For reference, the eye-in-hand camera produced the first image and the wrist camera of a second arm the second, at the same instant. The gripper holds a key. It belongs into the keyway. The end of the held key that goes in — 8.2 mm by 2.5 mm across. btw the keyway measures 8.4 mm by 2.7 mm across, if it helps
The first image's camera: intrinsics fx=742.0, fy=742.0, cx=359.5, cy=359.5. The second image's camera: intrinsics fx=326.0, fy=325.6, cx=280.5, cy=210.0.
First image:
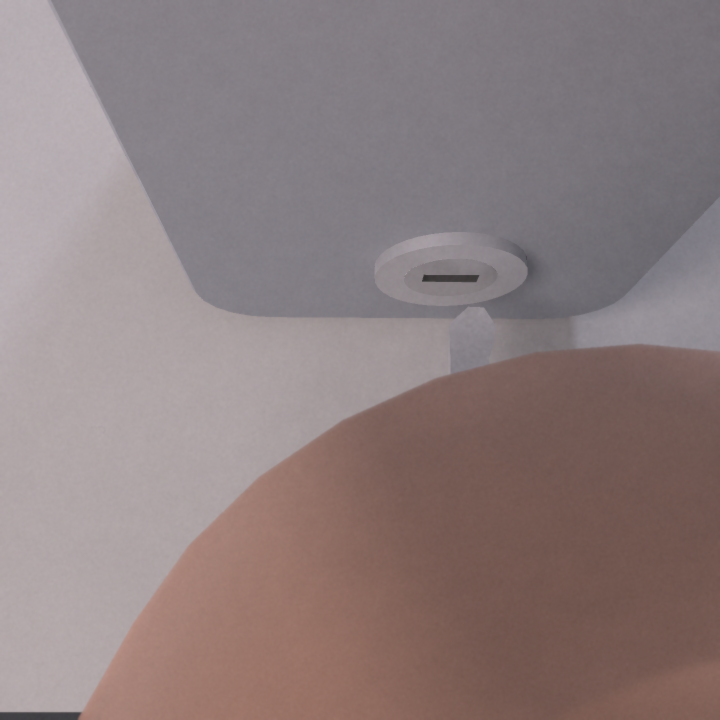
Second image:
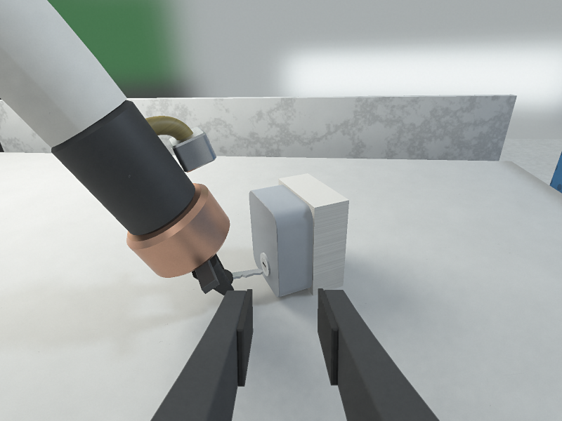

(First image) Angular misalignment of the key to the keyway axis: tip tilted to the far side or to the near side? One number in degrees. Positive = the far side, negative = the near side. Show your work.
If it were straight, the key would be seen about 69° from end-on
It's seen about 63° from end-on
Its back end leans 69 - 63 = 6° to the near side, so its tip points to the far side
=> 6
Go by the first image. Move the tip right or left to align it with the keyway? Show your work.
Tip at (474, 310), keyway at (450, 278)
Gap along the axis ≈ 3.6 mm
Pushed straight in, it lands at (473, 289)
Its miss has a component of 22.9 px right
Scale that way ≈ 6.51 px/mm
Offset = 22.9 / 6.51 = 3.5 mm
=> left
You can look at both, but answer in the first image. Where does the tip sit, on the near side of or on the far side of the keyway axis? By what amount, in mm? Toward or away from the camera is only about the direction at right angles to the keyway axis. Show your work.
The first image: tip at (474, 310), keyway at (450, 278)
The second image: tip at (262, 271), keyway at (264, 264)
Let g be the gap along the axis, d the offset away from the first image's camera, and s the offset to the right in the first image
s ≈ 3.5 mm
In the first image it looks 5.2 mm out along the axis: 0.92 g + 0.39 d - 0.01 s = 5.2
In the second image it looks 6.0 mm across the axis (down is positive): 0.89 d + 0.46 s = 6.0
Solving: g = 3.6 mm, d = 4.9 mm
=> 4.9 mm to the far side
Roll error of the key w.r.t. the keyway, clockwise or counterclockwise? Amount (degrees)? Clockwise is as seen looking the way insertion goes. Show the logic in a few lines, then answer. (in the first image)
Across its tip, its midline runs from (467, 310) to (482, 311)
Matched to the keyway, that would run from (467, 310) to (482, 311)
So it's rolled about 0°
=> 0°
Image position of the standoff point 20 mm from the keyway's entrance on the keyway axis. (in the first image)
(455, 406)
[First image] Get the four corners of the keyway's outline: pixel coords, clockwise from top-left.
(423, 274), (479, 274), (476, 282), (421, 281)
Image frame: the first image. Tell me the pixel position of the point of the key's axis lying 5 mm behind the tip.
(475, 339)
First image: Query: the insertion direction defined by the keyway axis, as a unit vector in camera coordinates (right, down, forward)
[0.00, -0.96, 0.30]
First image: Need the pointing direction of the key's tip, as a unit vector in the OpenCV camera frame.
[0.04, -0.92, 0.40]
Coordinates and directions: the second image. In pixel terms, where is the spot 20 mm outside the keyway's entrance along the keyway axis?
(244, 269)
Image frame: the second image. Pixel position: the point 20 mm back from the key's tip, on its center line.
(242, 274)
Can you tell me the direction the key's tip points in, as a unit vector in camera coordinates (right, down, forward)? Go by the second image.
[0.93, -0.08, 0.35]
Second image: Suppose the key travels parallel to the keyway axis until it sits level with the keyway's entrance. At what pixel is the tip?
(266, 270)
